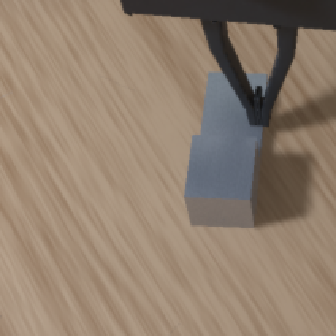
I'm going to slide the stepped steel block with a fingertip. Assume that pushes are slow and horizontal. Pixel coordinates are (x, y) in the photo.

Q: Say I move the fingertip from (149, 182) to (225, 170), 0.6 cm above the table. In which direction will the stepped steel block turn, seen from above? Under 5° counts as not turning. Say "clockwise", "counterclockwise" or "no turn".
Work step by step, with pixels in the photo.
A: In the photo, it goes mostly right.
The center of mass is at (226, 163). Projected to the push's height, it's at (227, 169).
The push's line passes through the center of mass.
Pushing right, through the center of mass, slides it with almost no turn.
Answer: no turn
